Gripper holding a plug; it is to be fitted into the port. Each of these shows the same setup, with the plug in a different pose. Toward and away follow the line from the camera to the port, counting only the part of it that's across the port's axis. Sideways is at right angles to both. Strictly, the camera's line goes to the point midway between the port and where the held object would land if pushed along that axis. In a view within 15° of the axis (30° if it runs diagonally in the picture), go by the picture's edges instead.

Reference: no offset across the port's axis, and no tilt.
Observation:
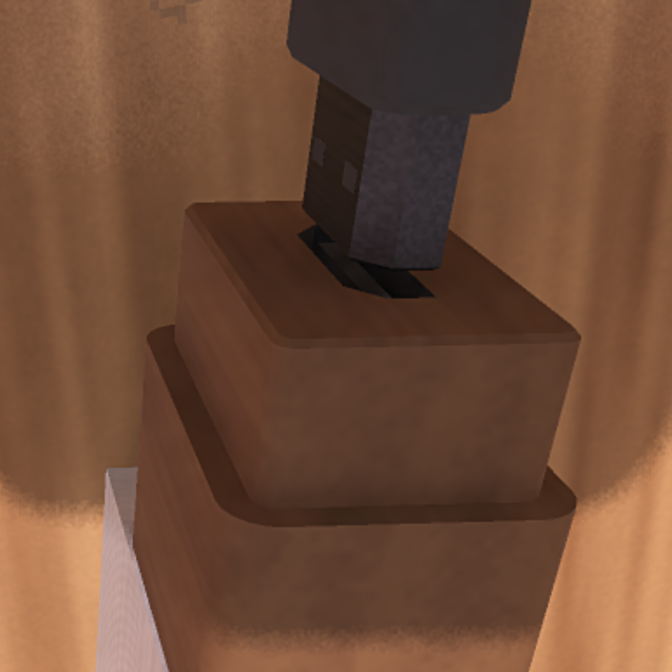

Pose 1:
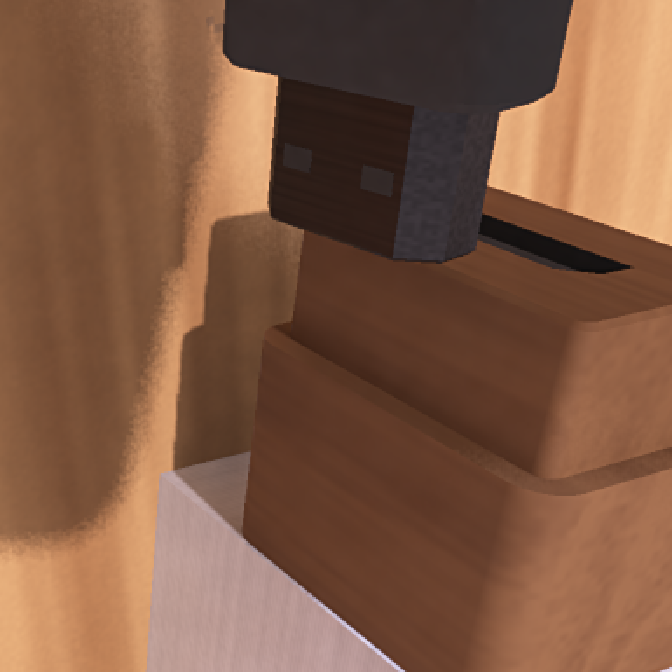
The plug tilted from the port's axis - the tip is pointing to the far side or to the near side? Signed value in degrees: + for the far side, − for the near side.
2

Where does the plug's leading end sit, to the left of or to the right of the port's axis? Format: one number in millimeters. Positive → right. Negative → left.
-10

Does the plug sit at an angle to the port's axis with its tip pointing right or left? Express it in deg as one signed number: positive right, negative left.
1
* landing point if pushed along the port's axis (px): (347, 280)
